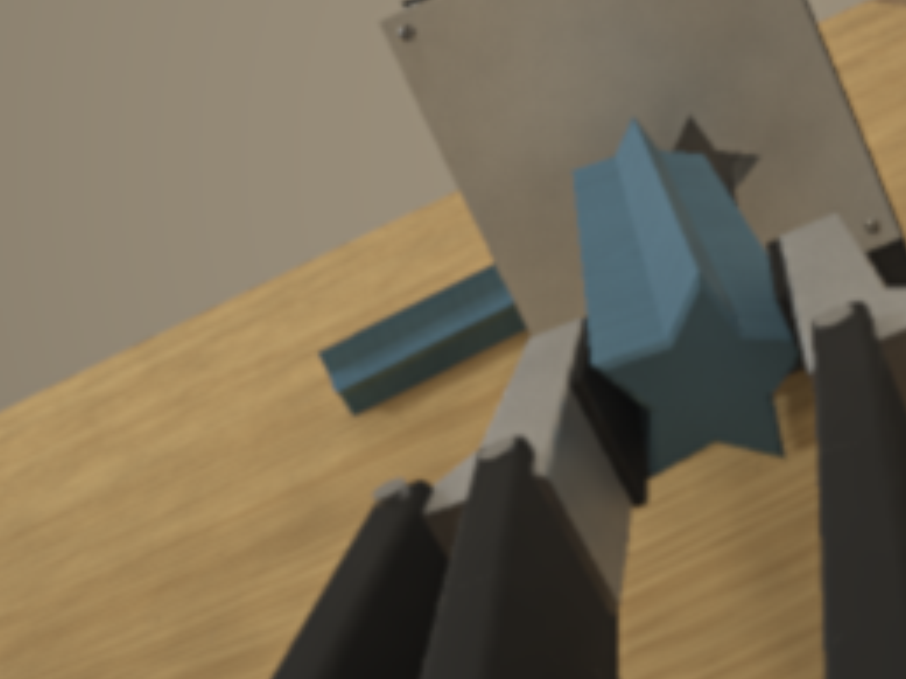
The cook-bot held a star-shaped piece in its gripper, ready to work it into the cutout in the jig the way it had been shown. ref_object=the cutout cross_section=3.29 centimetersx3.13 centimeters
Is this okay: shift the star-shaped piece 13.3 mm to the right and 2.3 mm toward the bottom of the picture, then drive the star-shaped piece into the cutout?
Not yet. Swing the star-shaped piece's tail end 7° to the left and 2° toward the bottom of the picture, pivoting on its tip. Then make that move, and guide it straight in.

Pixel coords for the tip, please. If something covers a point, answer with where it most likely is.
[640, 182]

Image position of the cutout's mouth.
[696, 183]

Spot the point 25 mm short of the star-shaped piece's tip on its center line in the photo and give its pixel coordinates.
[648, 207]

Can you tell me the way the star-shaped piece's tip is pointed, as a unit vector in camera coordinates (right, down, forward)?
[-0.13, -0.19, 0.97]

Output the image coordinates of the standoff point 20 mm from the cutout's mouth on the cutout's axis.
[696, 205]

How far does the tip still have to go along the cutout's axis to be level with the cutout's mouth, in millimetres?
Unclear when looking along the axis: roughly 0 to 20 mm. A look from the side would help.

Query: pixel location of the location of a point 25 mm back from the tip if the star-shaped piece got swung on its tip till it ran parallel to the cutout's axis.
[634, 211]

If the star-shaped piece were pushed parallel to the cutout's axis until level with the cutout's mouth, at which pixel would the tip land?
[641, 174]
